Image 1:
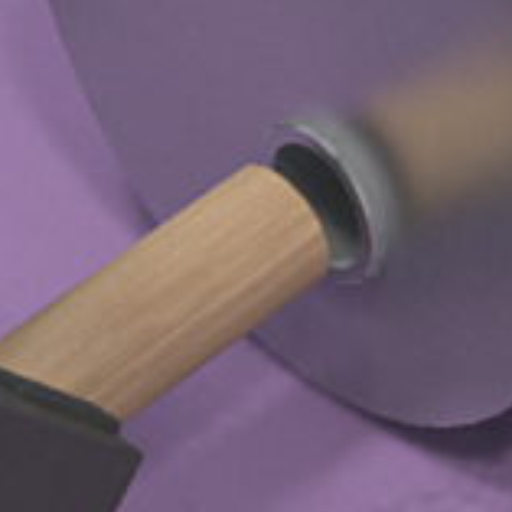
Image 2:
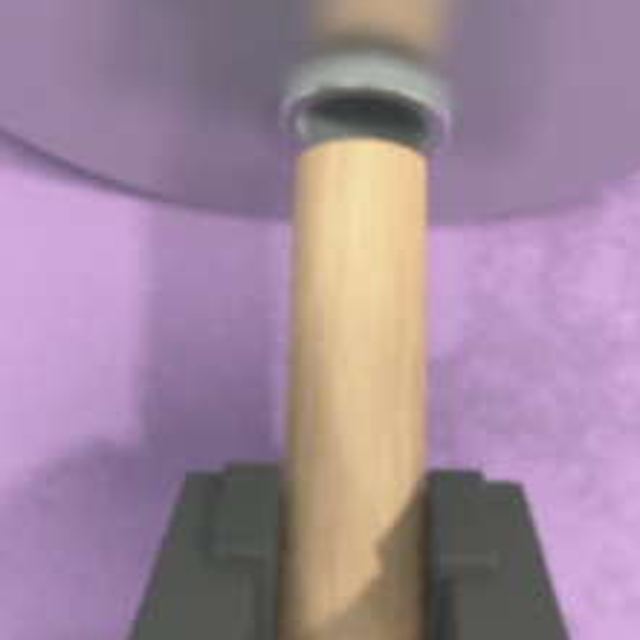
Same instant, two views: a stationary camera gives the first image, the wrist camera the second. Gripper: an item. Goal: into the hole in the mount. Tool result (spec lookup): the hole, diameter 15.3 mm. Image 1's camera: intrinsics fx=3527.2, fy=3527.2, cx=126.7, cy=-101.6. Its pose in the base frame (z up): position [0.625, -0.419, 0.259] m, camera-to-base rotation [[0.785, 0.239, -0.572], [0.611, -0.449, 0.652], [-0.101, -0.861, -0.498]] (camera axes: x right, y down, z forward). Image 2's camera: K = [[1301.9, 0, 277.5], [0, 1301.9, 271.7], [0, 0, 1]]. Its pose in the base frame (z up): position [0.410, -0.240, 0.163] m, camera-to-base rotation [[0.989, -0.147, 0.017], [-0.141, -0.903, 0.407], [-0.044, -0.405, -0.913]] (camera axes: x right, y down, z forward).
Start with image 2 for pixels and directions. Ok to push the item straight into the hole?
No. Swing the item's tail end 4° to the left and 5° nearer to the camera, pivoting on its tip. Then guide it straight in.

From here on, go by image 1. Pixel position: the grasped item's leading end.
[281, 224]

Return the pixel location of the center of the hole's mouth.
[315, 205]

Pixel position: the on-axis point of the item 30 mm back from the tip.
[80, 368]

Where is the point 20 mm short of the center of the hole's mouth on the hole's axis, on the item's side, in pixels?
[175, 282]

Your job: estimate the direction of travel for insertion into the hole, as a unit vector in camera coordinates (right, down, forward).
[0.79, -0.38, 0.49]

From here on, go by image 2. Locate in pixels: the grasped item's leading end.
[360, 167]

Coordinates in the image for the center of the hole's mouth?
[364, 130]

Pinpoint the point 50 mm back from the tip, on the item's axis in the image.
[349, 618]

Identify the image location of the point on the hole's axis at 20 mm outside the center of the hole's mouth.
[348, 288]

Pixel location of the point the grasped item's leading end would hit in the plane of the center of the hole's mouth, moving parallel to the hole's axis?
[364, 130]

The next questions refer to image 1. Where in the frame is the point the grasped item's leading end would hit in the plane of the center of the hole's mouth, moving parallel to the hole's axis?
[315, 205]
